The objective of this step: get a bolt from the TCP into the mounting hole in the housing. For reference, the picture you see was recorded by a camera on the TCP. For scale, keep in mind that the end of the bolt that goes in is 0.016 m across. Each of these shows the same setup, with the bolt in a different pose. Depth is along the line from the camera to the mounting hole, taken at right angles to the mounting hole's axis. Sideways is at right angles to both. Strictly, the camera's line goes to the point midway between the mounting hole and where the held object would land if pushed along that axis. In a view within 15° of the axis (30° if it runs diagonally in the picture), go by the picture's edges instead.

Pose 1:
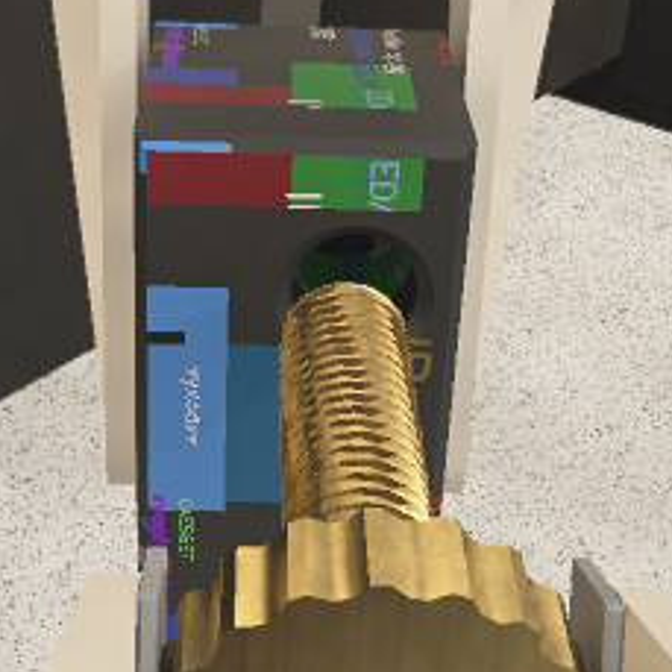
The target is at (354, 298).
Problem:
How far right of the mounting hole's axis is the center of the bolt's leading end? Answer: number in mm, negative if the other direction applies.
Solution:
-1.9
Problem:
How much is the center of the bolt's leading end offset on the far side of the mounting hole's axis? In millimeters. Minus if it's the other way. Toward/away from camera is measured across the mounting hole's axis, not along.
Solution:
-0.9
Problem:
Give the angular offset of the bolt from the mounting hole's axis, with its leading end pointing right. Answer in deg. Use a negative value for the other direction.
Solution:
0
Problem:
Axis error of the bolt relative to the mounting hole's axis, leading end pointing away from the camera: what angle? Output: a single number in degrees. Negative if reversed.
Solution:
-1

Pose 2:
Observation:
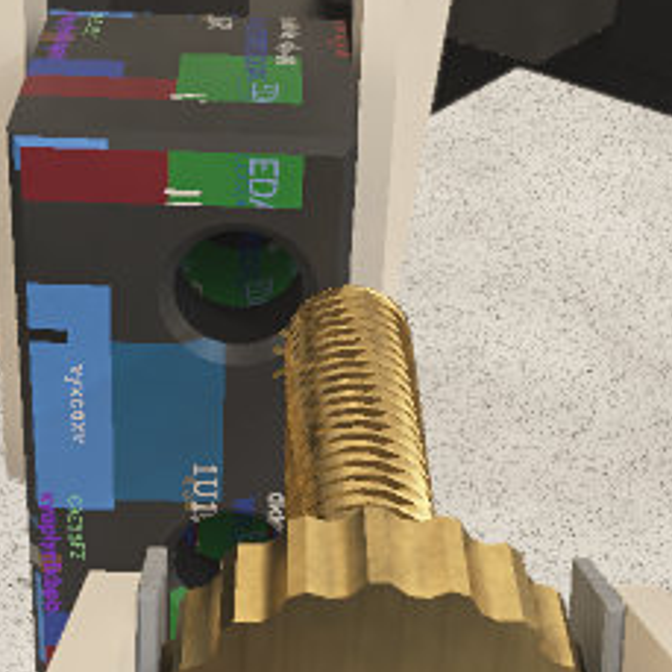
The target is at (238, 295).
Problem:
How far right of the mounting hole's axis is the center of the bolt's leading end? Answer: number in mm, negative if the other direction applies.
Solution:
+13.9
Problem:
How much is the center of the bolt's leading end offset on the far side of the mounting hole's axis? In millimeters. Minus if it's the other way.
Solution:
+1.7
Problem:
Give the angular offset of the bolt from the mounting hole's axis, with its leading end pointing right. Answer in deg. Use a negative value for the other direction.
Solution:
+1
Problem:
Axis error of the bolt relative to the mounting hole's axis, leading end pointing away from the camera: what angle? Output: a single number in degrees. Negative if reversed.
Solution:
0

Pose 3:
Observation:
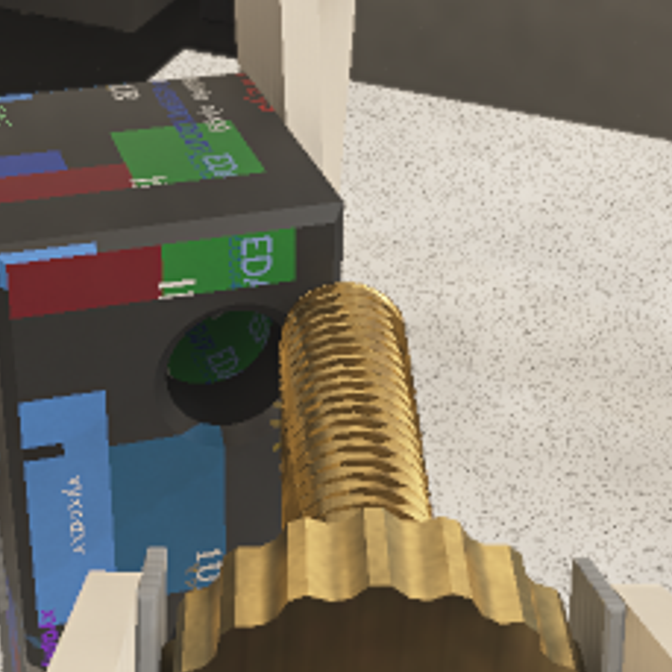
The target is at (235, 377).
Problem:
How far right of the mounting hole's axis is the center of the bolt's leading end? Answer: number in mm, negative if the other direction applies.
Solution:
+14.4
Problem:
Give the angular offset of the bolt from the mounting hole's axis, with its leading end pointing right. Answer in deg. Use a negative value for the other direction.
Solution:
+14
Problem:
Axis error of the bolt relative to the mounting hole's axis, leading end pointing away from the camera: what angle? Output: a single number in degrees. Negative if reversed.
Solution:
+8

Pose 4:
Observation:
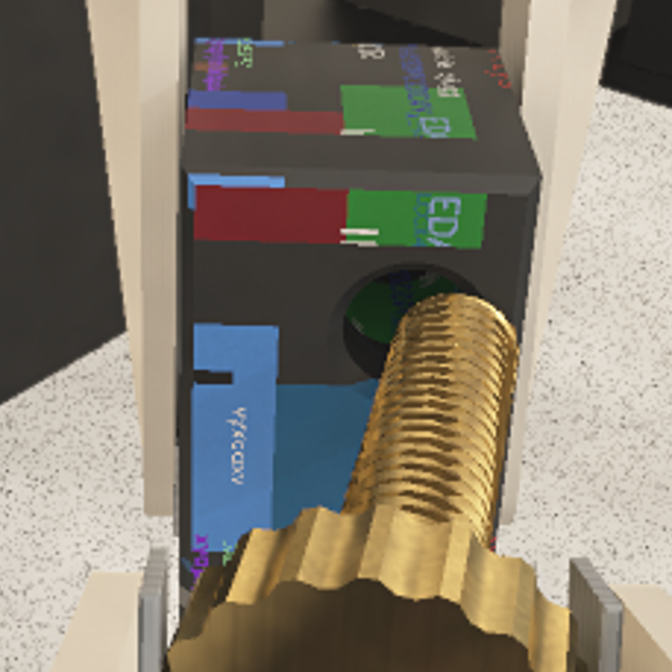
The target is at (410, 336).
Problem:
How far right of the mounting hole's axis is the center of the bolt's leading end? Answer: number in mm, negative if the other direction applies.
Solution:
+5.4
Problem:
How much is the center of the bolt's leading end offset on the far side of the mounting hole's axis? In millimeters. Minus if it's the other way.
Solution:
+1.5
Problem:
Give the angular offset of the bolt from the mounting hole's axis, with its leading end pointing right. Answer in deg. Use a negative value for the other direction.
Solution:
+11
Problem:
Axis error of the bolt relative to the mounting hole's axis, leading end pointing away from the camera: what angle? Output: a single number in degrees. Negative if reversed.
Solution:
+3

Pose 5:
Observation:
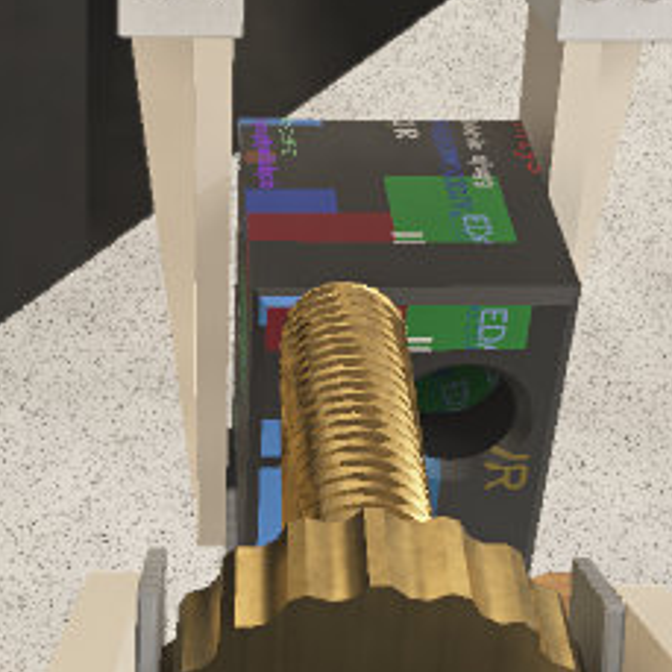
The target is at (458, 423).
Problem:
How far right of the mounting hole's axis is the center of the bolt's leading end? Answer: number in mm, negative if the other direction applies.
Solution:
-12.6
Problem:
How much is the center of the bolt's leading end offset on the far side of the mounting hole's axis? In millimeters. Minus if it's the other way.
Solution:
-25.4
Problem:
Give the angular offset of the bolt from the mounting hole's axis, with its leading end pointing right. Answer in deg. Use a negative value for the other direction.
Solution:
+2
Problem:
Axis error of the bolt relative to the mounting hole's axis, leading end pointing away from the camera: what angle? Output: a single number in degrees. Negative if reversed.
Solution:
+7

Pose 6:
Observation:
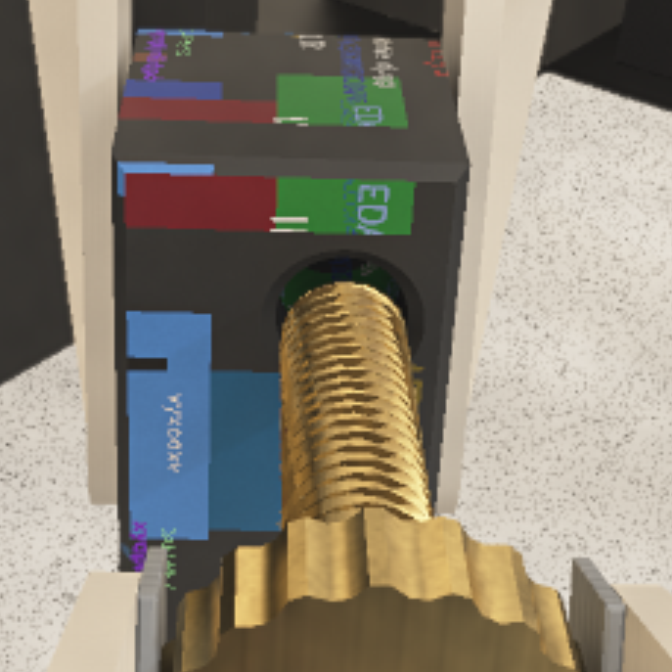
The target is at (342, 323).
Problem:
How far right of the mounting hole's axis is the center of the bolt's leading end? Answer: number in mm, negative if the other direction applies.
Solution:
0.0
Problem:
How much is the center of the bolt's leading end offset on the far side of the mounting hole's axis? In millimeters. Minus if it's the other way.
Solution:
0.0
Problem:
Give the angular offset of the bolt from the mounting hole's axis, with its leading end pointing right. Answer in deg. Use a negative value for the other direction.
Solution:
0
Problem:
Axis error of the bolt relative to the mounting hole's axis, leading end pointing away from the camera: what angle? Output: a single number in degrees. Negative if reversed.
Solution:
0

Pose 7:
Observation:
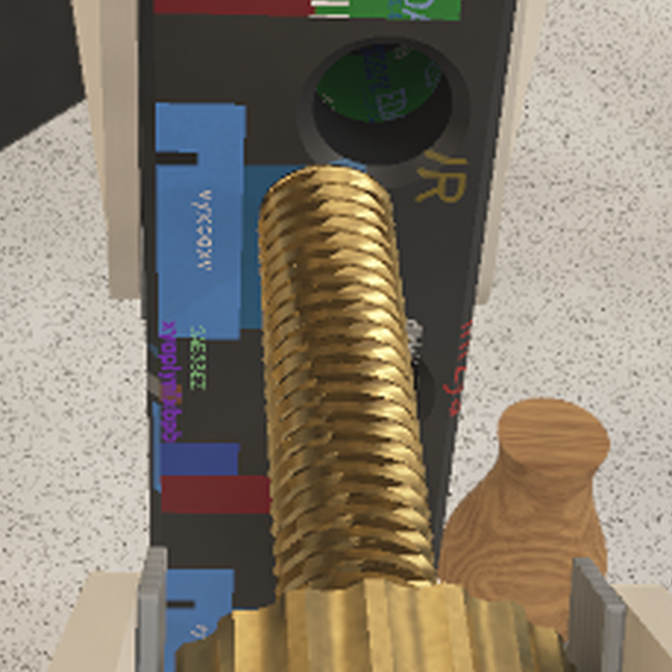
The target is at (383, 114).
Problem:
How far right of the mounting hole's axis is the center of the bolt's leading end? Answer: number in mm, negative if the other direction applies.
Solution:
-8.2
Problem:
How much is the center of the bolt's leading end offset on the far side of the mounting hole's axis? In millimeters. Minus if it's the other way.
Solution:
+6.0
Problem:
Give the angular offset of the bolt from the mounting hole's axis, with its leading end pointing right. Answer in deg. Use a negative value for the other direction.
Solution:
0
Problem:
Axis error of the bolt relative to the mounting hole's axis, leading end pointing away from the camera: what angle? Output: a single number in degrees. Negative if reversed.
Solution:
-10

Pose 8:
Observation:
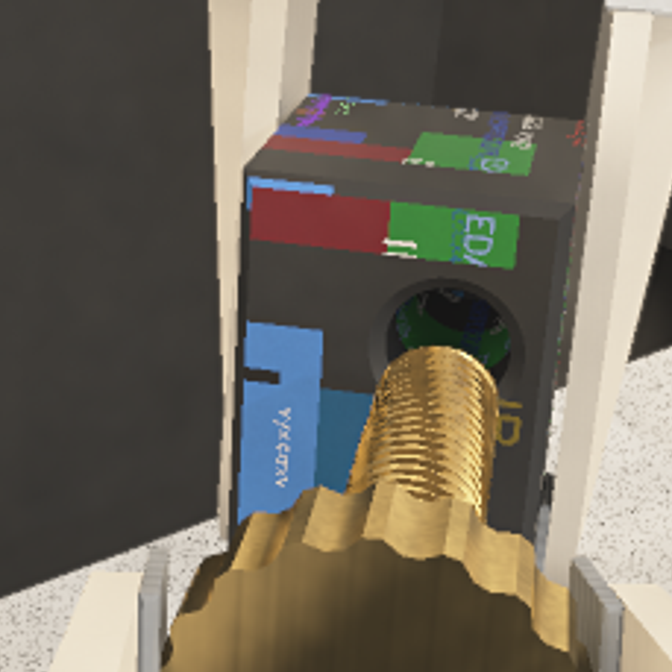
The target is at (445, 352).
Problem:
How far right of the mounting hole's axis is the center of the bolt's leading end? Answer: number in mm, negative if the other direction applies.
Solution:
+0.8
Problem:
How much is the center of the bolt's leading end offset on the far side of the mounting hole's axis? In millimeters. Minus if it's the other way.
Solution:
+2.4
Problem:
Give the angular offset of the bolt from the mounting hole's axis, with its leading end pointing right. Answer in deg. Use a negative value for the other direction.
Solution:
-2
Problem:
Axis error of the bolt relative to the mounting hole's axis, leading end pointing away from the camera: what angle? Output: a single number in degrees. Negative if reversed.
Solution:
+1
